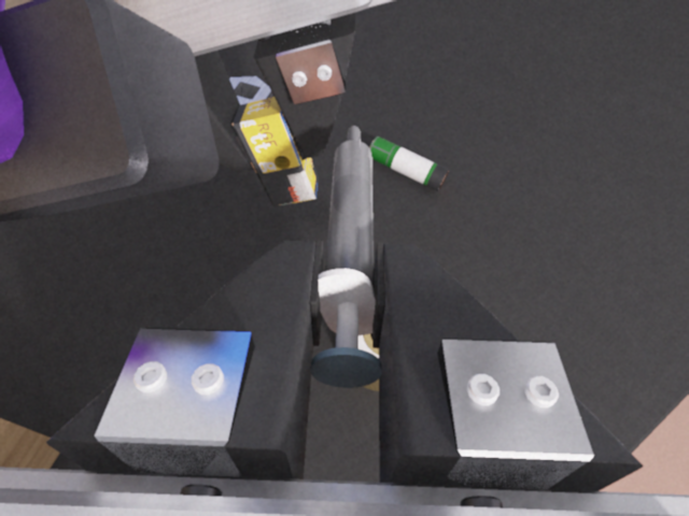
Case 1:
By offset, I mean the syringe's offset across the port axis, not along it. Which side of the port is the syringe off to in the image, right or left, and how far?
Right, 23.8 mm

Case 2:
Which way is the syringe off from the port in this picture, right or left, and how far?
Right, 23.8 mm

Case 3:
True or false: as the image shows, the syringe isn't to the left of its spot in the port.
True

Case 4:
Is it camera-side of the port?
Yes.

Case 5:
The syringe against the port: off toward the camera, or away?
toward the camera
